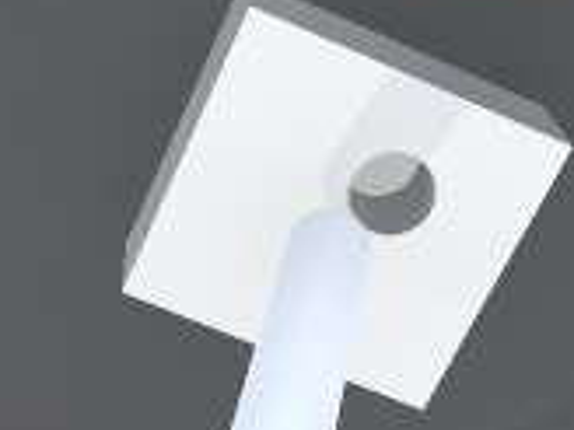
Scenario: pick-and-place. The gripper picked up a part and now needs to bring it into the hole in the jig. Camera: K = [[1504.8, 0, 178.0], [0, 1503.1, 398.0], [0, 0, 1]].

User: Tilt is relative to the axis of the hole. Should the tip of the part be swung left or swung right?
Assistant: It should be swung left.

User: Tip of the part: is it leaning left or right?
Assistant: Right.

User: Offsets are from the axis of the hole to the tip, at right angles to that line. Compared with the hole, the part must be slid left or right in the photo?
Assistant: Right

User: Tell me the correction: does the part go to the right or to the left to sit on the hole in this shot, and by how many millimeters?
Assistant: To the right, 7.9 millimeters

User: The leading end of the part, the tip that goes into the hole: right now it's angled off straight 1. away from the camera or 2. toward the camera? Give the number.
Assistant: 2

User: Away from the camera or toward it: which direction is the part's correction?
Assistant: Toward the camera.

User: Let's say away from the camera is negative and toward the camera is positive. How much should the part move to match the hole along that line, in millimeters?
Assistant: +1.5 mm

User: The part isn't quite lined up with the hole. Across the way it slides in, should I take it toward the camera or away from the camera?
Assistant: toward
